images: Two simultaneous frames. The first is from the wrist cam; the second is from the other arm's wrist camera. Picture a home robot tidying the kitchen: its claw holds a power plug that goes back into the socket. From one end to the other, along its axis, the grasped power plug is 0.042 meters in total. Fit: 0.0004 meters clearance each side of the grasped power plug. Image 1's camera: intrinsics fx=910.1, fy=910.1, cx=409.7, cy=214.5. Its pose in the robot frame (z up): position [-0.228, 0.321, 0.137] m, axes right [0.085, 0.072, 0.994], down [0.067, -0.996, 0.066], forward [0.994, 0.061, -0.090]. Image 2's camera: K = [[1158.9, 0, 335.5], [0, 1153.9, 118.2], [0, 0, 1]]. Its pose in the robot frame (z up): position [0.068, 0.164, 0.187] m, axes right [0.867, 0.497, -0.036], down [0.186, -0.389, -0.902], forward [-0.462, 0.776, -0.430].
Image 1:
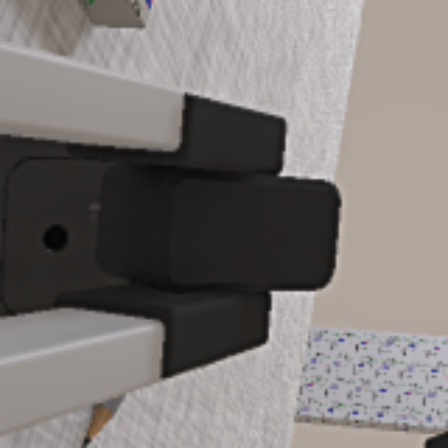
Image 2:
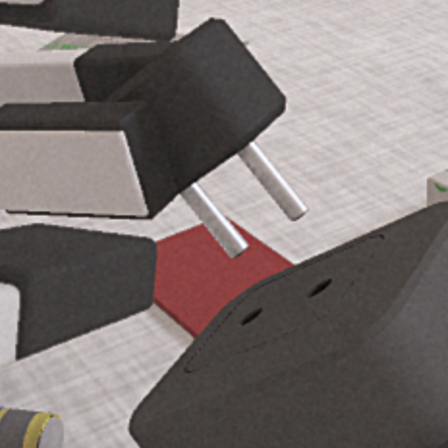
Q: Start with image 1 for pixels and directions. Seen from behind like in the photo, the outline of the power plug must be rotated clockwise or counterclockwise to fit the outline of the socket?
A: counterclockwise
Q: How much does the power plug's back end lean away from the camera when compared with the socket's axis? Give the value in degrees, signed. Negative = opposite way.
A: -6
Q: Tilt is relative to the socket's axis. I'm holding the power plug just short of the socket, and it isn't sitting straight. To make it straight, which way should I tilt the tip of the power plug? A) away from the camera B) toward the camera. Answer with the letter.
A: B
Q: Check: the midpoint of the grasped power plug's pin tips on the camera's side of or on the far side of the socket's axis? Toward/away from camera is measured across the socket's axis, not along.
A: Far side
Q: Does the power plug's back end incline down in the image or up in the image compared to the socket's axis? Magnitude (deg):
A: 1° down
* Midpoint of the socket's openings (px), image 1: (98, 237)
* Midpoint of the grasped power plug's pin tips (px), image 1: (141, 213)
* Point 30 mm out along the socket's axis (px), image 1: (185, 253)
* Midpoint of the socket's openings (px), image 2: (284, 302)
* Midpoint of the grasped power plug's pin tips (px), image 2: (270, 234)
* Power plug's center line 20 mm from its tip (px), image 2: (208, 158)
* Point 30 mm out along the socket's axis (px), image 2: (199, 180)
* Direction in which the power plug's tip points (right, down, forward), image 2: [0.62, 0.78, 0.10]
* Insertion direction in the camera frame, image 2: [0.54, 0.82, 0.15]
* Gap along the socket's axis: 12.3 mm
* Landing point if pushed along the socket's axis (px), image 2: (303, 283)
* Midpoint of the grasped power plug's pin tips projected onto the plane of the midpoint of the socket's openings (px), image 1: (107, 209)
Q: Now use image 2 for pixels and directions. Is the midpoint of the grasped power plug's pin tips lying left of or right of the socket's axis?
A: Right
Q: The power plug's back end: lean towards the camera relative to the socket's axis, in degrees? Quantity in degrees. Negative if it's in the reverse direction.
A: -4
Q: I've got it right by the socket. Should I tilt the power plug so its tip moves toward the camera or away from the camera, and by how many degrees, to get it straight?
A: Tip away from the camera, 4°
